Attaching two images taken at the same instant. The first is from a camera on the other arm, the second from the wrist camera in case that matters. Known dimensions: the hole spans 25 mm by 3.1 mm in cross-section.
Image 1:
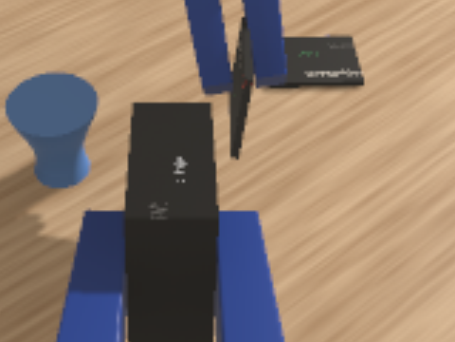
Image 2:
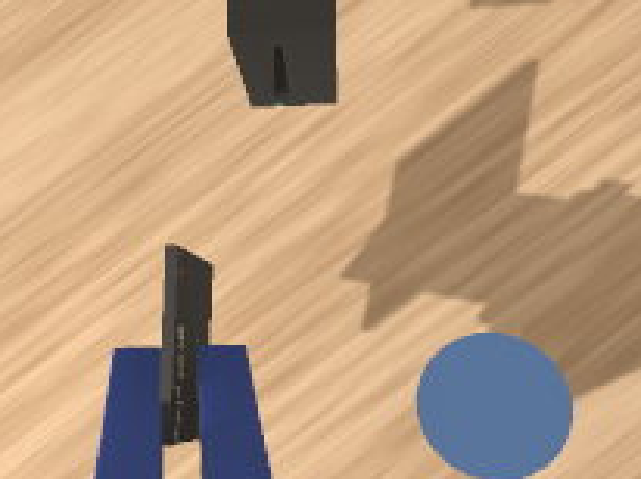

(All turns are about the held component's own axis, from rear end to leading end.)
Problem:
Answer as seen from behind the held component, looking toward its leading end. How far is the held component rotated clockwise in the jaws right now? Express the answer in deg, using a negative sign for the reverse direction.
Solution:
-15.5
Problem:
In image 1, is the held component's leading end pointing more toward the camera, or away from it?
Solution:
toward
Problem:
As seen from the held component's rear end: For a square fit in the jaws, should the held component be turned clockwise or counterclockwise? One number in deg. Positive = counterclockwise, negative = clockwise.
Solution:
-15.5
